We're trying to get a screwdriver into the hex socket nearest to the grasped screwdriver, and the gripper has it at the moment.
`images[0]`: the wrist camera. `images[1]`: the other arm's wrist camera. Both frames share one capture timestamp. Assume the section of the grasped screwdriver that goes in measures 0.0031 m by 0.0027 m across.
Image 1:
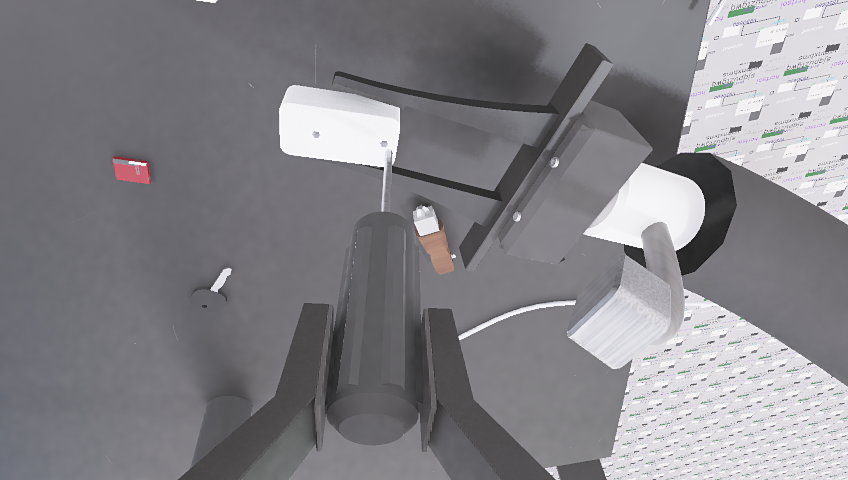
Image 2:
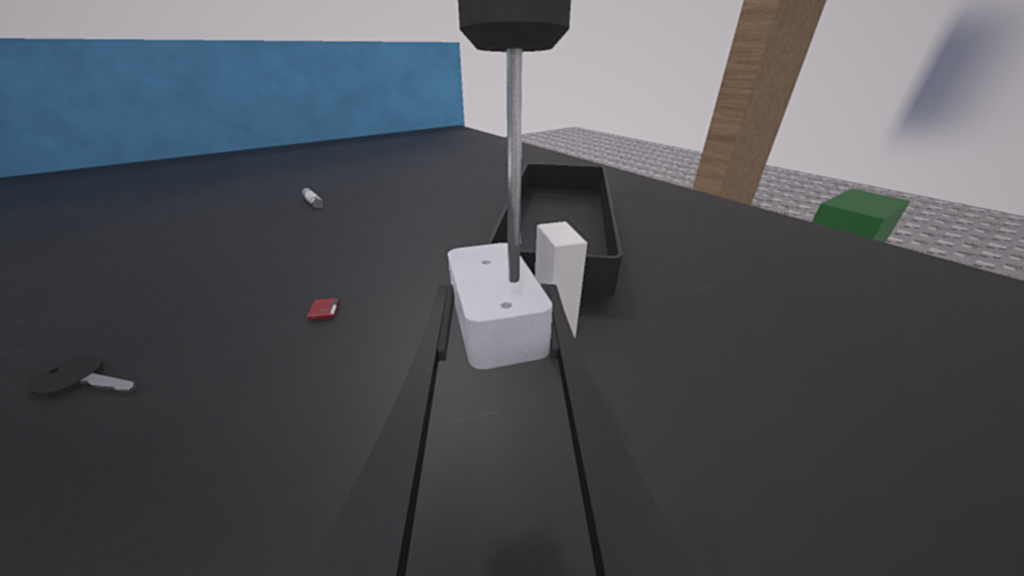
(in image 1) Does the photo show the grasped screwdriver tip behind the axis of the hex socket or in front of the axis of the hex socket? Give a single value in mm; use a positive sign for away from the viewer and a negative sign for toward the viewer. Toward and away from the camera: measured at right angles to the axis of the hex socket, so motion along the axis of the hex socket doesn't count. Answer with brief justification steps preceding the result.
Image 1: tip at [389, 151], hex socket at [384, 144]
Image 2: tip at [513, 280], hex socket at [506, 305]
Let g be the gap along the axis, d the offset away from image 1's camera, and s the offset to the right in image 1
s ≈ 2.1 mm
In image 1 it looks 3.0 mm out along the axis: 0.52 g + 0.85 d - 0.01 s = 3.0
In image 2 it looks 6.1 mm out along the axis: 0.85 g - 0.17 d - 0.5 s = 6.1
Solving: g = 8.1 mm, d = -1.4 mm
Final answer: -1.4
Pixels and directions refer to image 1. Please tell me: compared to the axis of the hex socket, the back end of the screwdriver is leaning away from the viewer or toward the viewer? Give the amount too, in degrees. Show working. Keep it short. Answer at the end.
If it were straight, the screwdriver would be seen about 32° from end-on
It's seen about 31° from end-on
Its back end leans 32 - 31 = 1° toward the viewer, so its tip points away from the viewer
Final answer: 1° toward
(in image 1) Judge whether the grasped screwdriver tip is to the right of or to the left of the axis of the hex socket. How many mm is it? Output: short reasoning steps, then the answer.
Tip at [389, 151], hex socket at [384, 144]
Gap along the axis ≈ 8.2 mm
Pushed straight in, it lands at [389, 141]
Its miss has a component of 5.0 px to the right
Scale that way ≈ 2.4 px/mm
Offset = 5.0 / 2.4 = 2.1 mm
Final answer: 2.1 mm right
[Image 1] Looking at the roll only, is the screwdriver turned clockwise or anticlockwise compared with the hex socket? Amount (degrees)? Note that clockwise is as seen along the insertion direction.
Can't tell exactly from this view: somewhere between 18° clockwise and 14° anticlockwise. A closer look or another angle would help.
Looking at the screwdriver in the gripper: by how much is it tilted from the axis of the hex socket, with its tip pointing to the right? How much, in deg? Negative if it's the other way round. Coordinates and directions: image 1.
1
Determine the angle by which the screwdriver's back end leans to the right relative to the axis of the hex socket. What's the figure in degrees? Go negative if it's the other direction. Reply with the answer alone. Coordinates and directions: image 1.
-1
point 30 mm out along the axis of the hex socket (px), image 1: [382, 186]
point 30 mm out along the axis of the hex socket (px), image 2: [503, 193]
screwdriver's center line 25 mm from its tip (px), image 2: [514, 180]
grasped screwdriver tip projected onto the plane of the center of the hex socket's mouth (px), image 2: [514, 308]
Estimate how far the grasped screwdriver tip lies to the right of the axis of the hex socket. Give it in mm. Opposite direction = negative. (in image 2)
2.1
